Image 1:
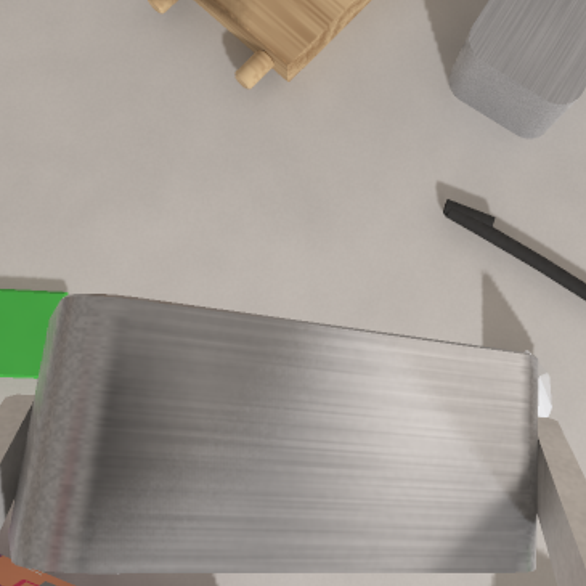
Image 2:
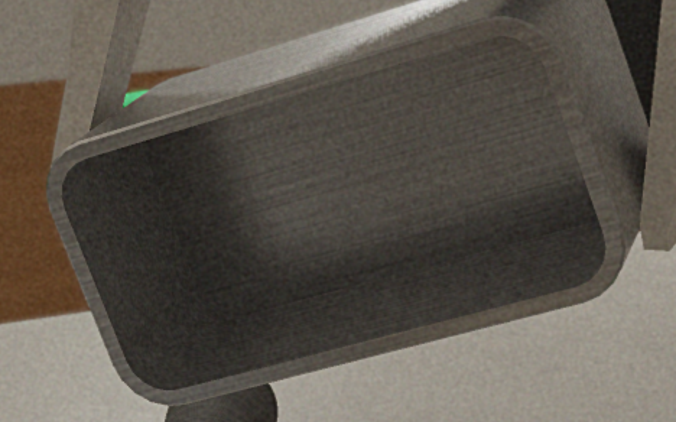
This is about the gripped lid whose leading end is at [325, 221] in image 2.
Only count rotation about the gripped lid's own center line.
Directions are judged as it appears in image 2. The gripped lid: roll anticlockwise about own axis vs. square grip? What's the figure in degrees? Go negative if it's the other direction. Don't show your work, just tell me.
20
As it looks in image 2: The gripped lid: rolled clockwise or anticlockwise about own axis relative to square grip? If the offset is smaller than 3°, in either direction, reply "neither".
Anticlockwise
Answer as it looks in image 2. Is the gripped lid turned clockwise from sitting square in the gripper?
No
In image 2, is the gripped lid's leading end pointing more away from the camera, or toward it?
Toward
